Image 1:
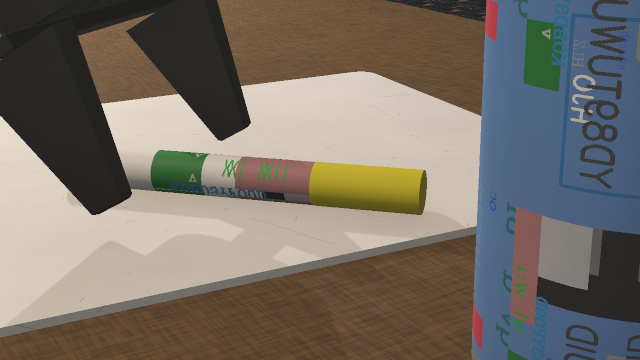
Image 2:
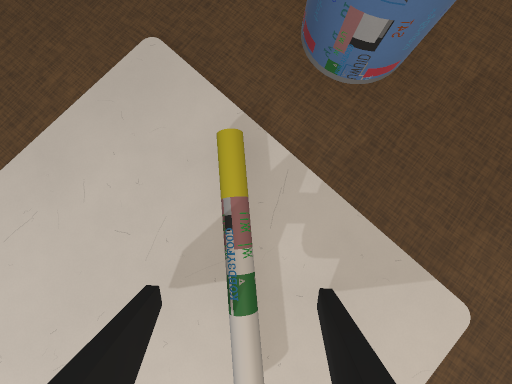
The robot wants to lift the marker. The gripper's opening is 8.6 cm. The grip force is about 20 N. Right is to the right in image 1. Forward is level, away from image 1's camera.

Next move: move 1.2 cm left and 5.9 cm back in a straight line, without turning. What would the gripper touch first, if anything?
The marker
